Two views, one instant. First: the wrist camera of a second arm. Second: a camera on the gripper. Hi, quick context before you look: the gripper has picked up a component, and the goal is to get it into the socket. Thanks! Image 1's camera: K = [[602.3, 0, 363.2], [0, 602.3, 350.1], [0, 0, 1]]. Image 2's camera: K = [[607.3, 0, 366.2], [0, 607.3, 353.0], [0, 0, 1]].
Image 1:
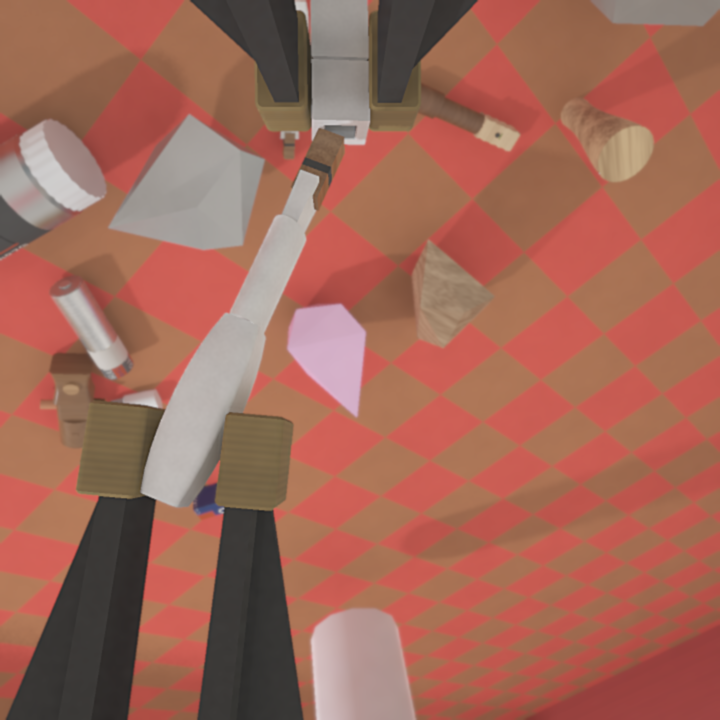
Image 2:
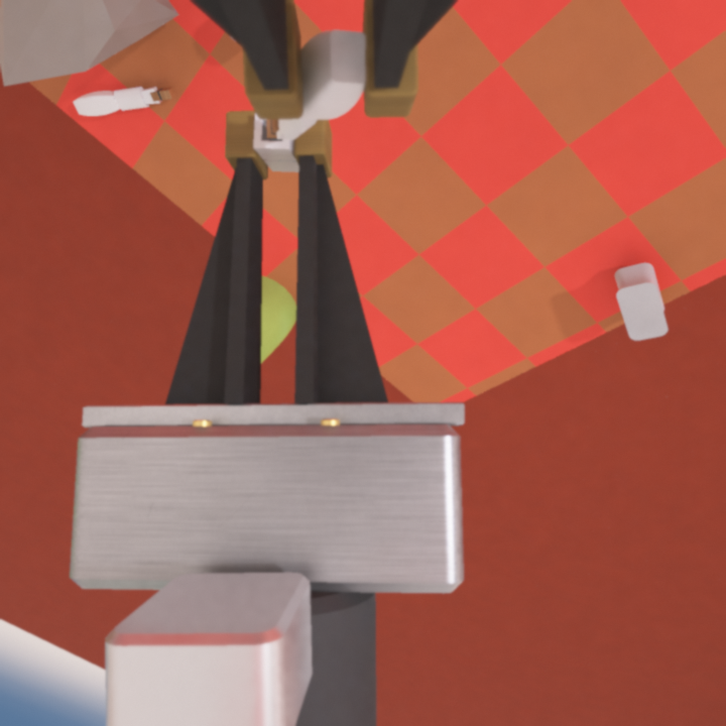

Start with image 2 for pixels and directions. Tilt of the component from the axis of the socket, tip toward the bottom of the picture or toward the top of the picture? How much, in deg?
Up, 9°
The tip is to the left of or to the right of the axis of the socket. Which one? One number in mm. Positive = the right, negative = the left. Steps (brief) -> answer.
Tip at [275, 128], socket at [272, 130]
Gap along the axis ≈ 1.5 mm
Pushed straight in, it lands at [277, 130]
Its miss has a component of 5.0 px to the right
Scale that way ≈ 3.47 px/mm
Offset = 5.0 / 3.47 = 1.4 mm
Answer: +1.4
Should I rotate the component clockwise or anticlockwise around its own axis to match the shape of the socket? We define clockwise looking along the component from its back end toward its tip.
Clockwise
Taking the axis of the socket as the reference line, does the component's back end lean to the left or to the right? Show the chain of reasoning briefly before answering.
Tip at [275, 128]
50 mm back along its center line: [319, 85]
If it were straight, that would be at [218, 39]
The difference has a component of 95.5 px to the right
At about 4.87 px/mm, that's 95.5 / 4.87 = 19.6 mm
Its back end leans asin(19.6 / 50) = 23° that way, so its tip points to the left
Answer: Right
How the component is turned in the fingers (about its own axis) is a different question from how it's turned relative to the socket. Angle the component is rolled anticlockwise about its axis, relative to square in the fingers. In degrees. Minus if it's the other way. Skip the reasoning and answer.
0
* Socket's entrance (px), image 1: [339, 132]
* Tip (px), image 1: [332, 140]
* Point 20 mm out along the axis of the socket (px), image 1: [341, 237]
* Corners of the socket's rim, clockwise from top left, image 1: [324, 125], [356, 126], [354, 139], [323, 139]
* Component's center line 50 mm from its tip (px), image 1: [219, 382]
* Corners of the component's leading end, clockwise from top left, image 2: [266, 118], [284, 119], [285, 138], [267, 138]
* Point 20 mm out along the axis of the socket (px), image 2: [253, 102]
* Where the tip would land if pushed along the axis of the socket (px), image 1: [332, 132]
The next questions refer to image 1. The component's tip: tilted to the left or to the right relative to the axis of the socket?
Right
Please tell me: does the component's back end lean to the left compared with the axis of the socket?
Yes
